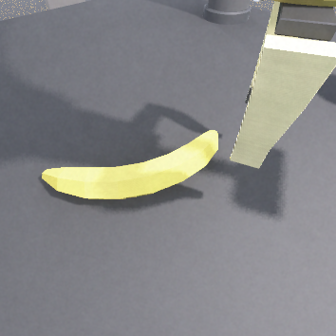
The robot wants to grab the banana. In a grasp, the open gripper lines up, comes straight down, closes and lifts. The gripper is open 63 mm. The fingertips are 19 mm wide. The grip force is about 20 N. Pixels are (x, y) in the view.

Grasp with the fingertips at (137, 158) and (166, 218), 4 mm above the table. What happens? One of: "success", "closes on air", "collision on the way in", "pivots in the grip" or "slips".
success
